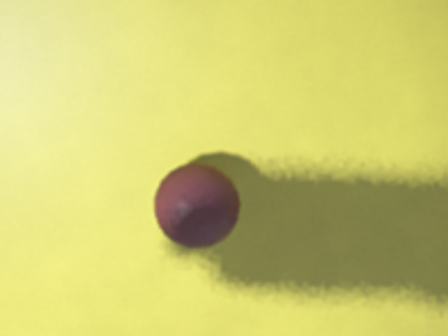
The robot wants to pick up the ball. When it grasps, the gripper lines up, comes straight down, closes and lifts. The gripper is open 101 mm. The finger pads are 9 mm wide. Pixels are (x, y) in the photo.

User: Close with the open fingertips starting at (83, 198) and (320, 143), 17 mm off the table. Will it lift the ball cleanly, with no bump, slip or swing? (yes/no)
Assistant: no
